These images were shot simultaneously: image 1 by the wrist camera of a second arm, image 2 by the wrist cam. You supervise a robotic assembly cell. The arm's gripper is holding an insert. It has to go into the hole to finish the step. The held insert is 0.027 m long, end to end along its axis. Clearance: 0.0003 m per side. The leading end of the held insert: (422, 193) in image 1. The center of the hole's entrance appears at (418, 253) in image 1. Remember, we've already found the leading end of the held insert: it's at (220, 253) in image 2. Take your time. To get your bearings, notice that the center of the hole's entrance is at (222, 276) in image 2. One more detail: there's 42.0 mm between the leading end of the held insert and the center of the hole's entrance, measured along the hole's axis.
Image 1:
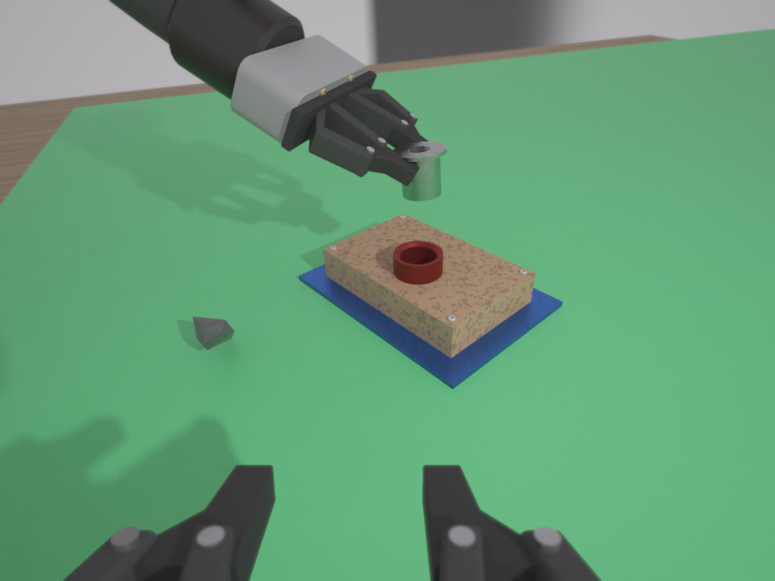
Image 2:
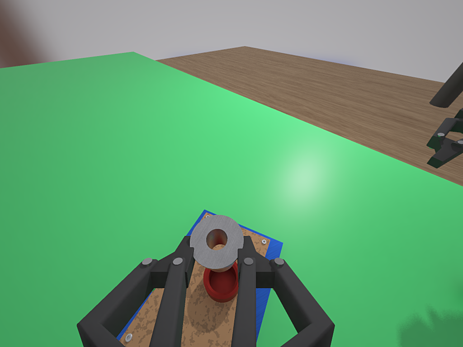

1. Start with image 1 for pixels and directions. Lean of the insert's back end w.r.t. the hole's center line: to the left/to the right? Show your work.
Leading end at (422, 193)
20 mm back along its center line: (419, 161)
If it were straight, that would be at (422, 161)
The difference has a component of 2.2 px to the left
At about 1.72 px/mm, that's 2.2 / 1.72 = 1.3 mm
Its back end leans asin(1.3 / 20) = 4° that way, so its leading end points to the right
Answer: left
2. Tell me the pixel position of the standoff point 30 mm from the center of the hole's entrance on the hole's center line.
(417, 211)
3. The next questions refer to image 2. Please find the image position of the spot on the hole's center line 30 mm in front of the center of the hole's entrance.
(220, 263)
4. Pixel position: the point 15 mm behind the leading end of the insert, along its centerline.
(218, 246)
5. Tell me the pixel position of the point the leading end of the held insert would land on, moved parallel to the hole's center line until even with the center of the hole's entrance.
(222, 272)
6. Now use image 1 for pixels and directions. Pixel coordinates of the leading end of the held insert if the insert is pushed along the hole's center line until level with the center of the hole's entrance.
(422, 253)
